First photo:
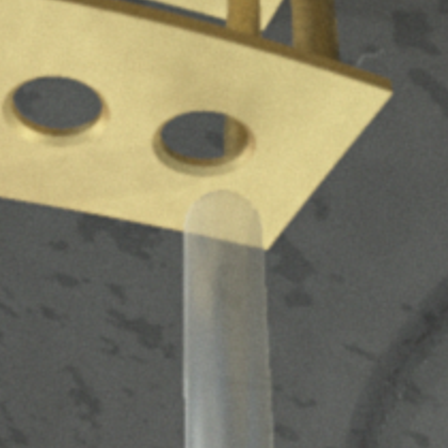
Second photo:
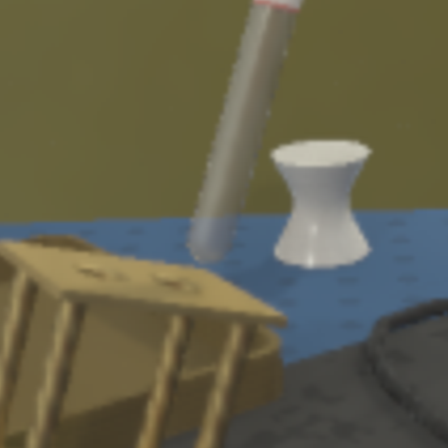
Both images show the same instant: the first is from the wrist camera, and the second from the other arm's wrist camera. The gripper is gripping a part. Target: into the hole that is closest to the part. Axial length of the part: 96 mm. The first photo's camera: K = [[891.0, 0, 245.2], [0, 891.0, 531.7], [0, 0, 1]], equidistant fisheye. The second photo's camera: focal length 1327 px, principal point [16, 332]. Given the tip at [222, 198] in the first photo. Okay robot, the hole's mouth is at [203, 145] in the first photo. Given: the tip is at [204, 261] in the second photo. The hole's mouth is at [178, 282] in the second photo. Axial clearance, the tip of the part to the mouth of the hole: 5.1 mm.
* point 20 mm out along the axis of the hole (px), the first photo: [199, 297]
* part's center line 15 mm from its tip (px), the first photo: [225, 314]
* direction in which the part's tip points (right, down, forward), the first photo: [-0.03, -0.96, 0.28]
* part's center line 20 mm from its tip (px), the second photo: [233, 158]
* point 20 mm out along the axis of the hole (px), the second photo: [204, 179]
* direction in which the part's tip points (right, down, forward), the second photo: [-0.24, 0.94, 0.23]
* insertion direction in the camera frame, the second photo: [-0.22, 0.94, 0.25]
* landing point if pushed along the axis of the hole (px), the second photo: [197, 287]
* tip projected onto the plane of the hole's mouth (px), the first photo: [222, 163]

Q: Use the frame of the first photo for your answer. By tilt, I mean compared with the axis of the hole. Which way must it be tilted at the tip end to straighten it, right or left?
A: right

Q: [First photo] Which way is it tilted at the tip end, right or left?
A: left

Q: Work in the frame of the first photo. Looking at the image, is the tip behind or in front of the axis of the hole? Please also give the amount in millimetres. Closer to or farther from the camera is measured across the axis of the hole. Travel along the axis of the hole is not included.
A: 3.1 mm behind

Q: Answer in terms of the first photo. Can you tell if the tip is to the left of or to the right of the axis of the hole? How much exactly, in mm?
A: 2.1 mm right

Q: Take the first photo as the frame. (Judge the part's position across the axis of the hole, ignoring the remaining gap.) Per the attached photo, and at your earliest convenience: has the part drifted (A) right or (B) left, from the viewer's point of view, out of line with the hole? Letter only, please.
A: A

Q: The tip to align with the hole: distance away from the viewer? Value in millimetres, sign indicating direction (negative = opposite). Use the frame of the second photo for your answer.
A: 0.3

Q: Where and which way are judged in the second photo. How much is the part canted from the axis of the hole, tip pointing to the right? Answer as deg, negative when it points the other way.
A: -1.0
